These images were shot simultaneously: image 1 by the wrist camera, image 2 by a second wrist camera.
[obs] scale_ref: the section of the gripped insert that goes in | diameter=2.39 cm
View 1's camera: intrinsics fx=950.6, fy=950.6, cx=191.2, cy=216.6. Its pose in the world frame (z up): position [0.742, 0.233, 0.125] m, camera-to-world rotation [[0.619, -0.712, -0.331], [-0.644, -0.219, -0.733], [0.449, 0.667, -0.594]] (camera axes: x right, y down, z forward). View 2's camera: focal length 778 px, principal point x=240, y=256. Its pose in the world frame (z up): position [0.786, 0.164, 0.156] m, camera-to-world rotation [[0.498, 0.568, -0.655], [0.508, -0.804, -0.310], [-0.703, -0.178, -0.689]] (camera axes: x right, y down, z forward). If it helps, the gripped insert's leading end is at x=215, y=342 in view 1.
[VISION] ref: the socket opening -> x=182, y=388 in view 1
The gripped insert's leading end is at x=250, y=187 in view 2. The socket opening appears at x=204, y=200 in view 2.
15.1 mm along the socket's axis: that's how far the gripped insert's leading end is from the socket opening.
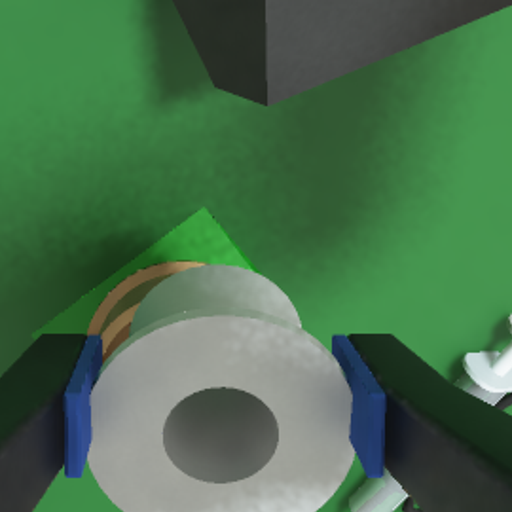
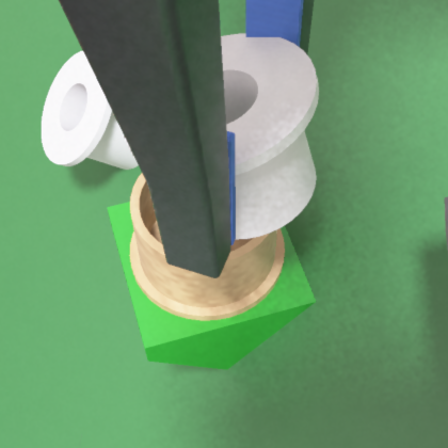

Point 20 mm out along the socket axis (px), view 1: x=182, y=433
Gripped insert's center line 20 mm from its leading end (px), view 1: x=220, y=430
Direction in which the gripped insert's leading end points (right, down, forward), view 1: [-0.01, -0.40, 0.92]
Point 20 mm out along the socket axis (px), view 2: x=201, y=134
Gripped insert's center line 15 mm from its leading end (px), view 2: x=227, y=126
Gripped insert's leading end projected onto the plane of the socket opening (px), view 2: x=249, y=234
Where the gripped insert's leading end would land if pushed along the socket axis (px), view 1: x=212, y=318
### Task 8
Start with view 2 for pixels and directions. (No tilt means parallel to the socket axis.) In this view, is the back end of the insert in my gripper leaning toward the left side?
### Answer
Yes
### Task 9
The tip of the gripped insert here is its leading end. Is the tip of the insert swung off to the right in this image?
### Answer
Yes.
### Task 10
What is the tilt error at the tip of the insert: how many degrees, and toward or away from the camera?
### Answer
6° toward the camera
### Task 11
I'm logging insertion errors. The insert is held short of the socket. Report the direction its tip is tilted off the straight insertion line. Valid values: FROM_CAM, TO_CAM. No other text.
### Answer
TO_CAM
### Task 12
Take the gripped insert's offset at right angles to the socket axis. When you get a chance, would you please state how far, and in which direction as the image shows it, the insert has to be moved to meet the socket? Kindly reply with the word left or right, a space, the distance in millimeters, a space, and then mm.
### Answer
left 8.8 mm
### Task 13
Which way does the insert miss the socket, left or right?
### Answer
right
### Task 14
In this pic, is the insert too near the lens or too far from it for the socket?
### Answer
Too near
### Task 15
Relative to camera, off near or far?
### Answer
Near
